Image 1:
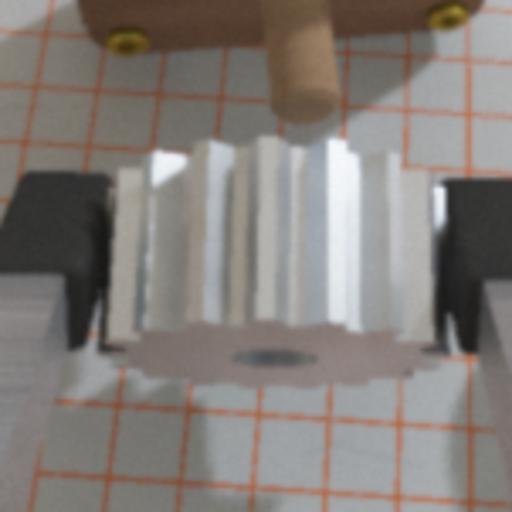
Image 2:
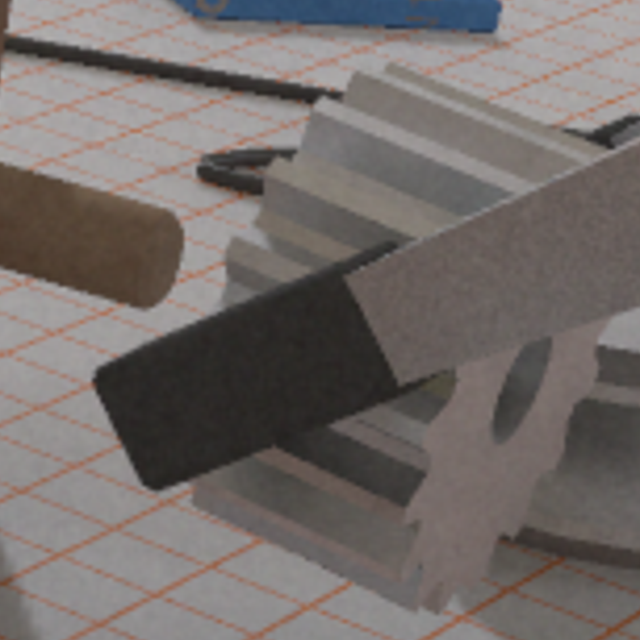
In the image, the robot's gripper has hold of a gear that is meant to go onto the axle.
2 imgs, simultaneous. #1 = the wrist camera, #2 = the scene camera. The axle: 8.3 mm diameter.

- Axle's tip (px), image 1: (307, 111)
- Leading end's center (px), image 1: (276, 195)
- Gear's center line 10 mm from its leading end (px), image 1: (275, 283)
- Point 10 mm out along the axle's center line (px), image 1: (316, 188)
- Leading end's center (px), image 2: (299, 286)
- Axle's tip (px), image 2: (168, 263)
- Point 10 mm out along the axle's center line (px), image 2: (291, 298)
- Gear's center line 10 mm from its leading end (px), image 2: (420, 340)
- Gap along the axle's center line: 12 mm
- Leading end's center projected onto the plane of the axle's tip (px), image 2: (153, 244)
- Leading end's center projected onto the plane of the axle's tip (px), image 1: (267, 103)
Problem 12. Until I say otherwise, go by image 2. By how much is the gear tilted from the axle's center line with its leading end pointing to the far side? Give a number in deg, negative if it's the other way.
+4
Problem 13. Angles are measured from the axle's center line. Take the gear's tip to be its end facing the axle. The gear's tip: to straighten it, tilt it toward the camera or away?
Toward, by 4°.
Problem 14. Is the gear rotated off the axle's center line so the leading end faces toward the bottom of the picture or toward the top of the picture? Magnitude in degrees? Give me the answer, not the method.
8° up
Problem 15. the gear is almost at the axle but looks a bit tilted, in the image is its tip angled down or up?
its tip is angled up.
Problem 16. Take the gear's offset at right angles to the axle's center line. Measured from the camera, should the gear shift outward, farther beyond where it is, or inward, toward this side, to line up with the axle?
Outward
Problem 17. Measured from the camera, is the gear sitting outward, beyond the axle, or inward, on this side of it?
Inward
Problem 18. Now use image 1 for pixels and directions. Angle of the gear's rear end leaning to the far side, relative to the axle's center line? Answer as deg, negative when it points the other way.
+6
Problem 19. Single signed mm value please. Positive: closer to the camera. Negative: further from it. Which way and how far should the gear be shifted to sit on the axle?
-3
